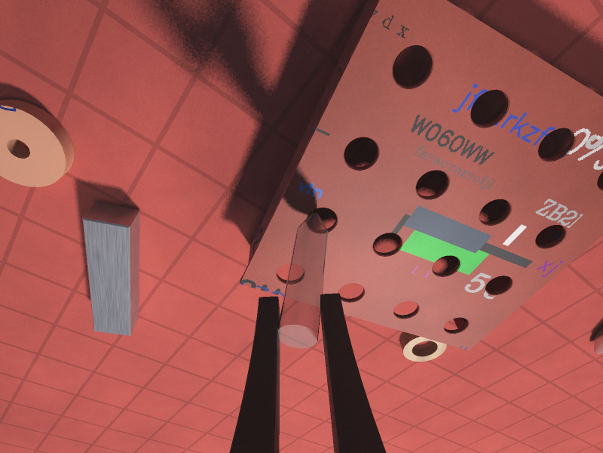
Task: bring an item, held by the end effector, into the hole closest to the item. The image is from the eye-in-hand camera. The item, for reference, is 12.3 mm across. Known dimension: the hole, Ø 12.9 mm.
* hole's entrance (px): (321, 220)
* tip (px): (315, 215)
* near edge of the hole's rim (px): (320, 208)
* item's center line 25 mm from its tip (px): (308, 258)
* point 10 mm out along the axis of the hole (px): (324, 235)
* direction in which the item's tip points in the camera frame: [0.12, -0.65, 0.75]
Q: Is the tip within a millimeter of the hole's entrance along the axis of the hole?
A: yes
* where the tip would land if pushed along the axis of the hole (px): (314, 214)
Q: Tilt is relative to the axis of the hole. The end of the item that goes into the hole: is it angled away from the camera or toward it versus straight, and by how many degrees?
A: Toward the camera, 4°
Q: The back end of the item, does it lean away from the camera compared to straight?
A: Yes
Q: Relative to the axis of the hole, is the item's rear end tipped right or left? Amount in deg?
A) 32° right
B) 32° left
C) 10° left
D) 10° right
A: C
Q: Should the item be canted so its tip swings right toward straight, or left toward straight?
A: Left
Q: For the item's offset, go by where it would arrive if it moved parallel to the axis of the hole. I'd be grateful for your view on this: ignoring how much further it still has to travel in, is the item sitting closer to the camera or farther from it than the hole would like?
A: closer
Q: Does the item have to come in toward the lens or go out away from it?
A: out
